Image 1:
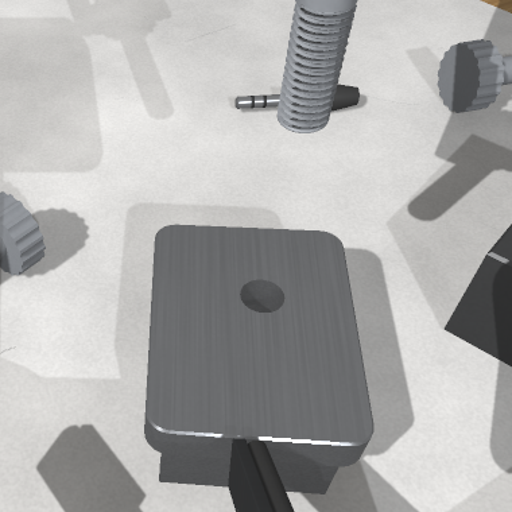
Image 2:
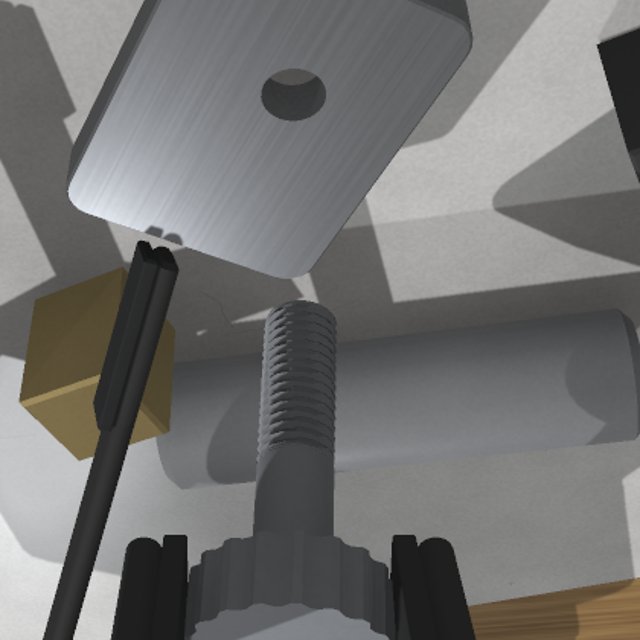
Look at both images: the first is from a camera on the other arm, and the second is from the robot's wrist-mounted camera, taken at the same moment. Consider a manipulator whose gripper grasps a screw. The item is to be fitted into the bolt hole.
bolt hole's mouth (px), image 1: (262, 295)
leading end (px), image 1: (302, 118)
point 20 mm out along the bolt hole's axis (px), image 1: (280, 221)
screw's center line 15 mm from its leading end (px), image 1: (320, 27)
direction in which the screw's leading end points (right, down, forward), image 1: [0.08, 0.59, 0.80]
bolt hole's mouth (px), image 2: (293, 95)
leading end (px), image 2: (301, 322)
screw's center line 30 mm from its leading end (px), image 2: (292, 560)
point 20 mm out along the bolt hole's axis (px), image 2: (296, 198)
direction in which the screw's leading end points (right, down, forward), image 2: [0.05, -0.75, 0.65]
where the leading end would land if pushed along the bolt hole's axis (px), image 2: (294, 90)
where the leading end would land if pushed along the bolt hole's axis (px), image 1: (260, 293)
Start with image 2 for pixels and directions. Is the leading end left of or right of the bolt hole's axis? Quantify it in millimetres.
right, 0.1 mm
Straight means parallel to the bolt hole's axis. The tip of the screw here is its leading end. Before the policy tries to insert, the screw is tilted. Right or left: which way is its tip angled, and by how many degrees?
Right, 3 degrees
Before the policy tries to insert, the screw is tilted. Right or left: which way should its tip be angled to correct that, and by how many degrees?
Left, 3 degrees
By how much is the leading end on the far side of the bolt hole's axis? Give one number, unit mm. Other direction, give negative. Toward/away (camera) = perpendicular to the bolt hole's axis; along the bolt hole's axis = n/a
-0.7
